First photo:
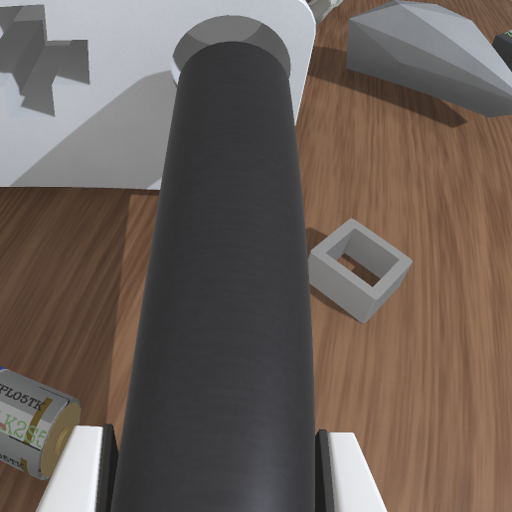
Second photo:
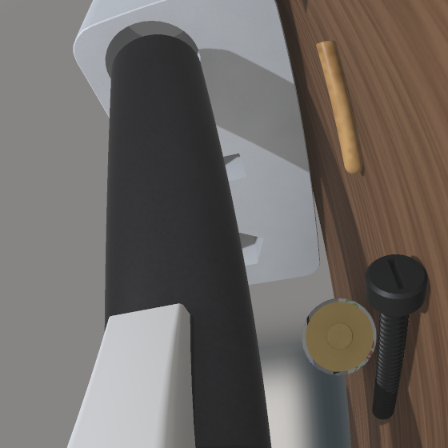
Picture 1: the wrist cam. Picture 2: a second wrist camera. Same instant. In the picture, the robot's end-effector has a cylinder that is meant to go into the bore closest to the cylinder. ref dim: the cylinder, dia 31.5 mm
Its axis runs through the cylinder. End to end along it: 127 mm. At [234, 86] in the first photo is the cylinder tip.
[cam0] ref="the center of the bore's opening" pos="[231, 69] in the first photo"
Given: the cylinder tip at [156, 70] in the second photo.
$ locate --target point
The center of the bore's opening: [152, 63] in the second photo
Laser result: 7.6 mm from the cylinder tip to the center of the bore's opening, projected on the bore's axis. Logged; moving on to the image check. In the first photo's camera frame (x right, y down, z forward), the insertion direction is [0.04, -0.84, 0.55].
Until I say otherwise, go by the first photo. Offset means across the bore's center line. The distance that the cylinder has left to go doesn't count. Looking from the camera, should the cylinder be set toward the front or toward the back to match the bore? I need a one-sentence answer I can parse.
It should be set toward the front.

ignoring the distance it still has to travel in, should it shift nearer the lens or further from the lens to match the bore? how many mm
nearer the lens, 2 mm

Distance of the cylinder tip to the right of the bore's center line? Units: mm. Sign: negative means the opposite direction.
0

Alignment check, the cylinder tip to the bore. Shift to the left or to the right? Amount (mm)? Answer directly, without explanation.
0 mm

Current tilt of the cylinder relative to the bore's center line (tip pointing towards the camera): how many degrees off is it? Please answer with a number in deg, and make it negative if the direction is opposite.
3
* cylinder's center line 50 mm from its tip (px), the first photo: [231, 204]
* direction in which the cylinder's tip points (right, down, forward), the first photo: [0.11, -0.87, 0.49]
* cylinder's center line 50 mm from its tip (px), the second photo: [165, 166]
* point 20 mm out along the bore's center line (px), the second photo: [150, 90]
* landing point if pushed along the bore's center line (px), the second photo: [157, 60]
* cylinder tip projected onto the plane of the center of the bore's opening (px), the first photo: [232, 74]
